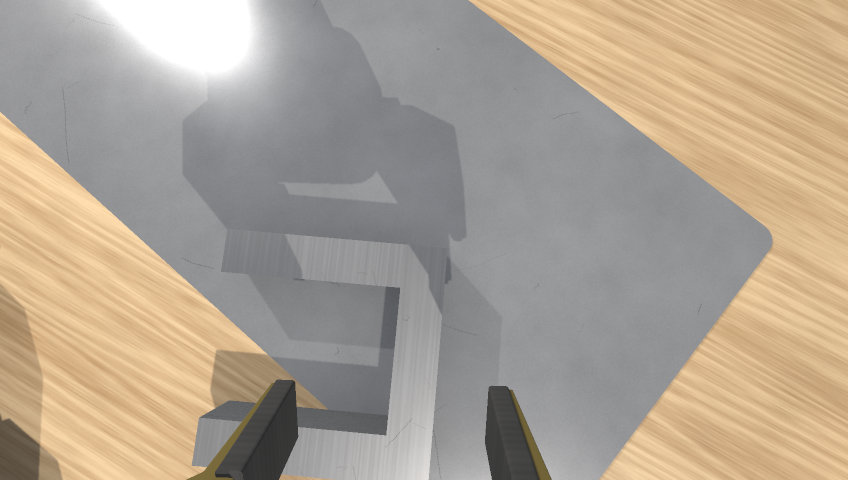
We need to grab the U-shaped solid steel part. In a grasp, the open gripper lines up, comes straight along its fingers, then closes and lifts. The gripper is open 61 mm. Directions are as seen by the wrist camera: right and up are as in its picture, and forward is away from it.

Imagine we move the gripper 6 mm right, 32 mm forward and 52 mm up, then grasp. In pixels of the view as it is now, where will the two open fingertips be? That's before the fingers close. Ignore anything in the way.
(338, 247) and (489, 251)

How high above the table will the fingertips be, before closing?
35 mm

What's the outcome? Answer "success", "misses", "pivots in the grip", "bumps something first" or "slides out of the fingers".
misses
